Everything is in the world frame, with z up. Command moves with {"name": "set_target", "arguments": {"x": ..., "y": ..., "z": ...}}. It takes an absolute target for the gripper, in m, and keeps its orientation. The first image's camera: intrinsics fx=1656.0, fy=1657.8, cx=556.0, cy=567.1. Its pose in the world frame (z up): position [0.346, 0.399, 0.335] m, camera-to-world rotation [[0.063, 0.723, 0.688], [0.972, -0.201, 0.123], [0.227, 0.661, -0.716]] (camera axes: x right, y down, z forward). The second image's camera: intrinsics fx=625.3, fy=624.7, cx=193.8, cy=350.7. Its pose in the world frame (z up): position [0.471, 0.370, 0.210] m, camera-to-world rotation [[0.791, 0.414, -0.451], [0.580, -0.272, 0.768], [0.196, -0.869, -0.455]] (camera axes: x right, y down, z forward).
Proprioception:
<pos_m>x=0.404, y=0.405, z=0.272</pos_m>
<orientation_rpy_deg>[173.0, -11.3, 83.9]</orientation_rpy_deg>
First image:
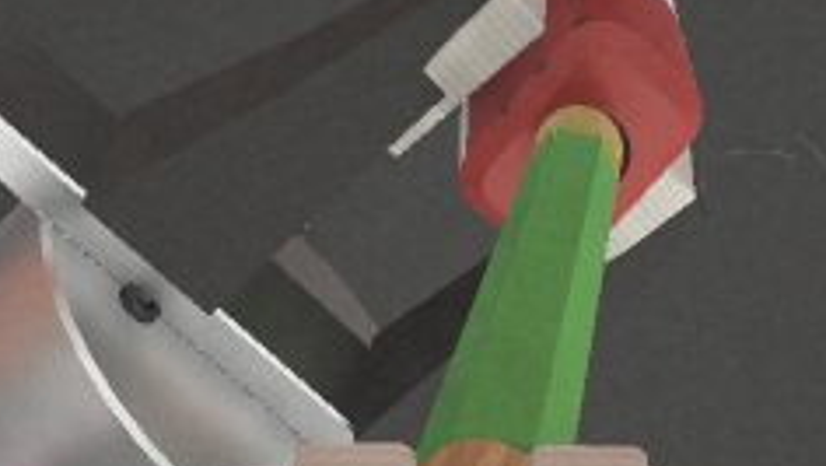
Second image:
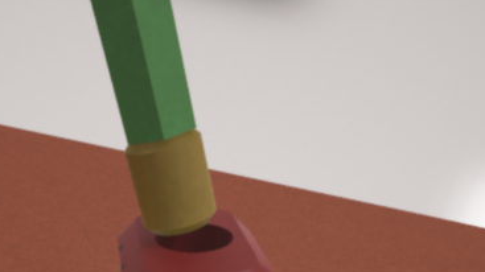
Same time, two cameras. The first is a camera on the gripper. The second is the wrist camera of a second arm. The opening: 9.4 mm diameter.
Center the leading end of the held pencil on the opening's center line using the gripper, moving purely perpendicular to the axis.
{"name": "set_target", "arguments": {"x": 0.405, "y": 0.406, "z": 0.272}}
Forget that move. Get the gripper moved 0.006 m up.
{"name": "set_target", "arguments": {"x": 0.404, "y": 0.405, "z": 0.278}}
